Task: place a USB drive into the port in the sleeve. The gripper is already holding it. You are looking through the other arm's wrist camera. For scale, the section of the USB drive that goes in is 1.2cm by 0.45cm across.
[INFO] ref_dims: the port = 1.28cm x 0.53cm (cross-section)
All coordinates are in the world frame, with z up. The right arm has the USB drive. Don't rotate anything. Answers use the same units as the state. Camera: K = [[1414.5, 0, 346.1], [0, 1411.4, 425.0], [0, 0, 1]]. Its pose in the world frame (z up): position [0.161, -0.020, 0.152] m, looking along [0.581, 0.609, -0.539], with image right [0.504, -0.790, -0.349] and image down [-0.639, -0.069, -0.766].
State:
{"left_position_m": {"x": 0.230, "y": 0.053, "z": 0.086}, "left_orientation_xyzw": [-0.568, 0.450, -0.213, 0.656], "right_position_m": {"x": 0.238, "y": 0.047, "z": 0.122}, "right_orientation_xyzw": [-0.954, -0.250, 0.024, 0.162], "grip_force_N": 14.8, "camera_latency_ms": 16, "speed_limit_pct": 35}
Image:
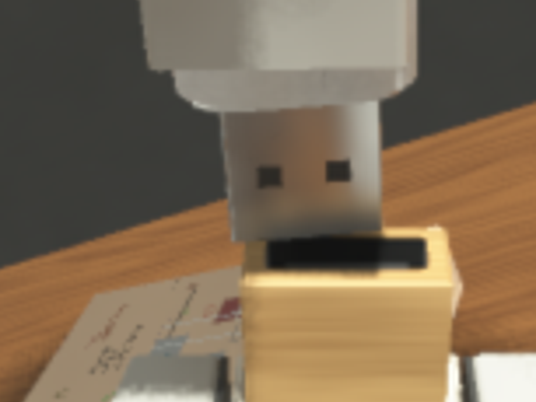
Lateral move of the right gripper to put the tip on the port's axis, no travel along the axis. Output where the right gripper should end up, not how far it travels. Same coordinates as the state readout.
{"x": 0.236, "y": 0.042, "z": 0.121}
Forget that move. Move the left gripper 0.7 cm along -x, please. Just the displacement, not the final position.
{"x": -0.007, "y": 0.000, "z": 0.000}
